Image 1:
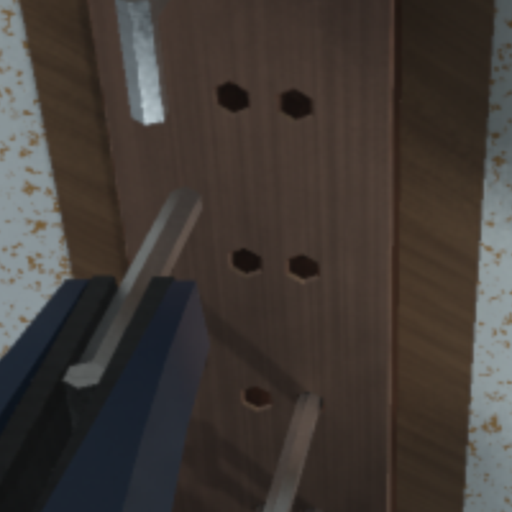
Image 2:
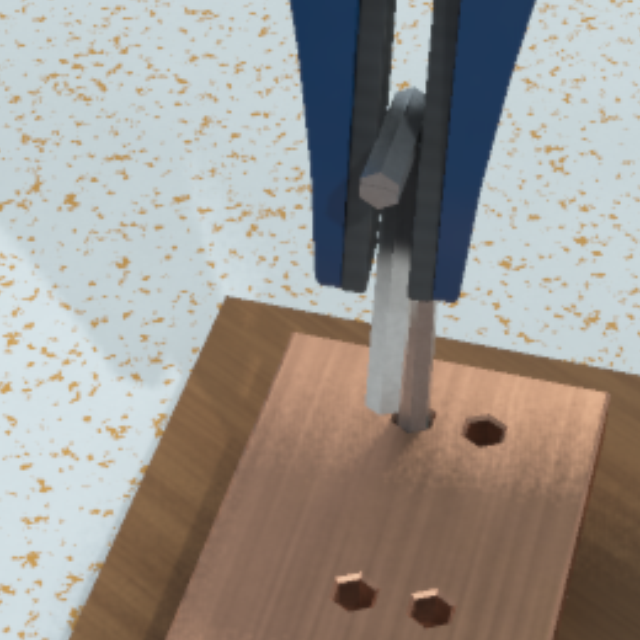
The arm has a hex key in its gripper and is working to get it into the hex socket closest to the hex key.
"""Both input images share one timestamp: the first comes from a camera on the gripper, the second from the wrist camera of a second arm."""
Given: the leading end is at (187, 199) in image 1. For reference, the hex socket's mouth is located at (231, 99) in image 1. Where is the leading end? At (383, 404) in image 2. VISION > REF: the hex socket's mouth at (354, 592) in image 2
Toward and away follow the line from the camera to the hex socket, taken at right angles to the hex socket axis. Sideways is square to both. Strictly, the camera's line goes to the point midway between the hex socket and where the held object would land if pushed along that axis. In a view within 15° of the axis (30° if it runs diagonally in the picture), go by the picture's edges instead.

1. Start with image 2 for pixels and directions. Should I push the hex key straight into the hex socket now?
No. Swing the hex key's rear end 3 degrees towards the camera, pivoting on its leading end. Move the hex key 1.8 mm left and 1.5 mm towards the camera. Then push it straight in.
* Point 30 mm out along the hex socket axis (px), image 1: (158, 244)
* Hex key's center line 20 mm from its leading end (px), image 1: (129, 309)
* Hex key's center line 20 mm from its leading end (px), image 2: (398, 229)
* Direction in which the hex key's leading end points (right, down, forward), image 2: [-0.07, 0.81, 0.59]
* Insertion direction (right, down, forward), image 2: [-0.04, 0.78, 0.62]
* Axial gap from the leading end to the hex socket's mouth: 24.1 mm
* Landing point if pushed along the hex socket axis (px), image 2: (374, 581)
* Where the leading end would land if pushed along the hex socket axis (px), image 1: (242, 87)
